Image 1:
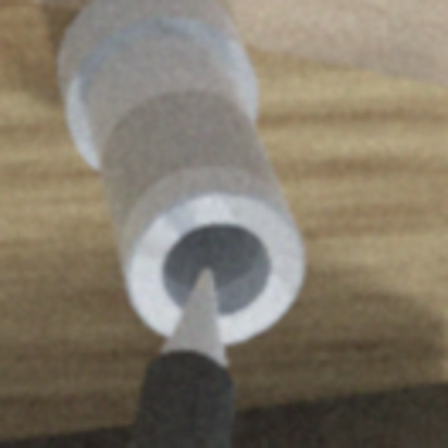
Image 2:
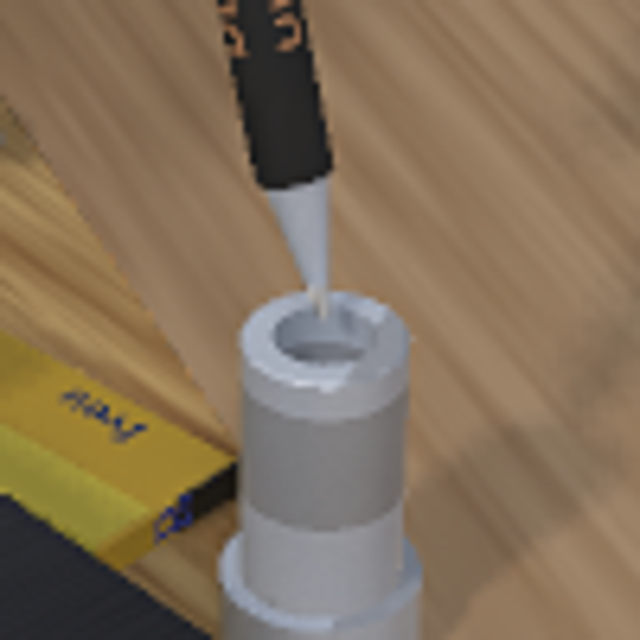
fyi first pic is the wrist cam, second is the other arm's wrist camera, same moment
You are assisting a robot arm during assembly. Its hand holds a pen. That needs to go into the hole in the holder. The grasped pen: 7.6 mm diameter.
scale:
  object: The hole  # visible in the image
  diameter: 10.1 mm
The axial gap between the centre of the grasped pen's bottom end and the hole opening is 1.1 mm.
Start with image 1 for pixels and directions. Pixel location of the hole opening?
[216, 270]

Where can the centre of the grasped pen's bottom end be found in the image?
[207, 273]

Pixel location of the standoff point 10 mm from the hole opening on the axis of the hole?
[239, 343]

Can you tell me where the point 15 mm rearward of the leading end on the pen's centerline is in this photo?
[188, 389]

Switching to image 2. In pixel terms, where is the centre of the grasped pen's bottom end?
[324, 318]

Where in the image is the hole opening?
[325, 335]

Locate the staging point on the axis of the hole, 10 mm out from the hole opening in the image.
[327, 247]

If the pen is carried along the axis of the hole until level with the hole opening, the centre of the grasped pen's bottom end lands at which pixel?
[323, 328]

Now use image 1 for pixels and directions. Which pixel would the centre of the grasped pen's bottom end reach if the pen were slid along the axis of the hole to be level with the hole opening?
[204, 265]

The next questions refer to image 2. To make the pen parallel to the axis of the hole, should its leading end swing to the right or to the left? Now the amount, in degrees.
Left, 12°

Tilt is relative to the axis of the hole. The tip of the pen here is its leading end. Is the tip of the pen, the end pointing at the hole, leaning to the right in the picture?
Yes

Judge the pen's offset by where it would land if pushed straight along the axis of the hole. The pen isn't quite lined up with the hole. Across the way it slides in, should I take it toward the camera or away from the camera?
toward

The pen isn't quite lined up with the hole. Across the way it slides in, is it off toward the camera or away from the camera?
away

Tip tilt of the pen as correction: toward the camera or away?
As correction, the tip should be tilted 12° away from the camera.

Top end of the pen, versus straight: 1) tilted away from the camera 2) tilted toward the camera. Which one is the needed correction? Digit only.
2
